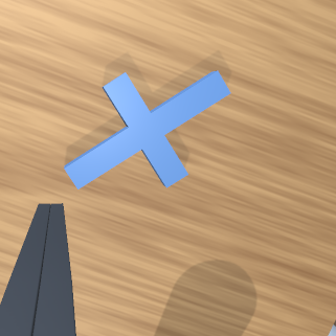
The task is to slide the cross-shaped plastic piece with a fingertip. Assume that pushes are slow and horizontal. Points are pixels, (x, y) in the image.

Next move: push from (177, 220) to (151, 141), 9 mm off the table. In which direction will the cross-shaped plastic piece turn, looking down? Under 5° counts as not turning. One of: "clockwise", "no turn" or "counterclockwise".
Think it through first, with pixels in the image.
In the image, it goes mostly up.
The center of mass is at (145, 130).
The push's line passes through the center of mass.
Pushing up, through the center of mass, slides it with almost no turn.
Answer: no turn
